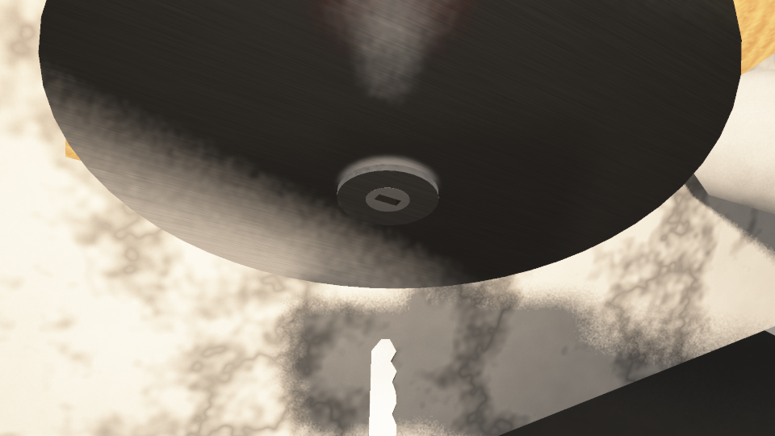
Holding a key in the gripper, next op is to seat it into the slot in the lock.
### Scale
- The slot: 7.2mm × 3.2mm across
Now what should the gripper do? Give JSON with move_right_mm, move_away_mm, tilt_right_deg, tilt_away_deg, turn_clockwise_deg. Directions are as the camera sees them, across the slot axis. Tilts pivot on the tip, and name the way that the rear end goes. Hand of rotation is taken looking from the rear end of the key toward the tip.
{"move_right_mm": -0.1, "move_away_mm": 0.2, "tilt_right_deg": 0, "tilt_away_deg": 0, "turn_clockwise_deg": 27}

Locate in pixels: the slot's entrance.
x=387, y=200

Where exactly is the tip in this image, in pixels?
x=385, y=340

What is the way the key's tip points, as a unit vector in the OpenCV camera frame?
[0.02, -0.86, 0.51]

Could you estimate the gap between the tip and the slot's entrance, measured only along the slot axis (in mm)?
41.7 mm

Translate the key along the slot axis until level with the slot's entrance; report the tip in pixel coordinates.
x=388, y=199
